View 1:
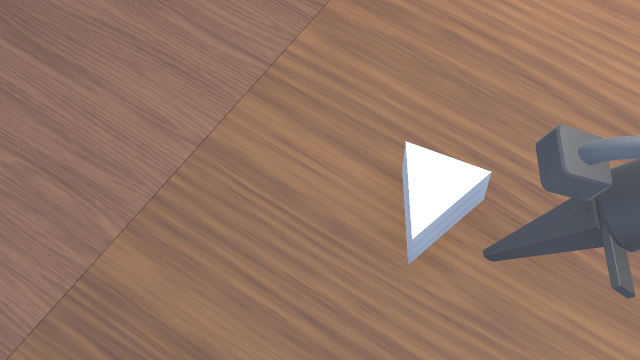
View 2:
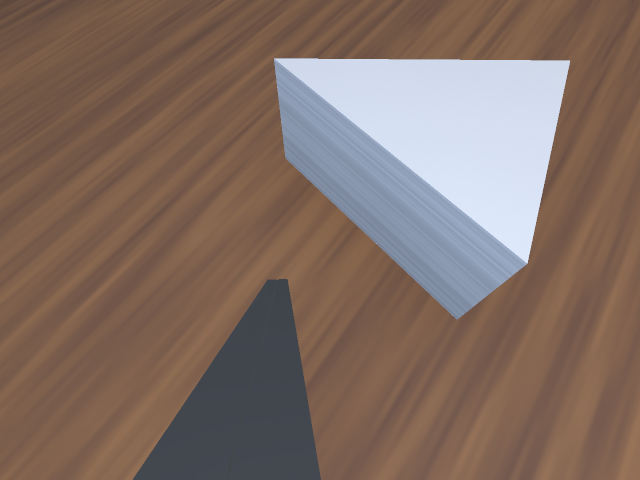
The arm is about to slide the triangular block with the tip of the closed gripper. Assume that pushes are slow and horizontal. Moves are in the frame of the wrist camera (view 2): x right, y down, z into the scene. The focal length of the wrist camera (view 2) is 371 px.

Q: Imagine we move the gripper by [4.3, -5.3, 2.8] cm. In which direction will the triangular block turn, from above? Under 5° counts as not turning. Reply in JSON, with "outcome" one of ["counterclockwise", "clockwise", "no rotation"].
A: {"outcome": "clockwise"}

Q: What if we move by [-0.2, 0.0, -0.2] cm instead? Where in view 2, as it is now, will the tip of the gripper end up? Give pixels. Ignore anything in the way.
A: [272, 296]
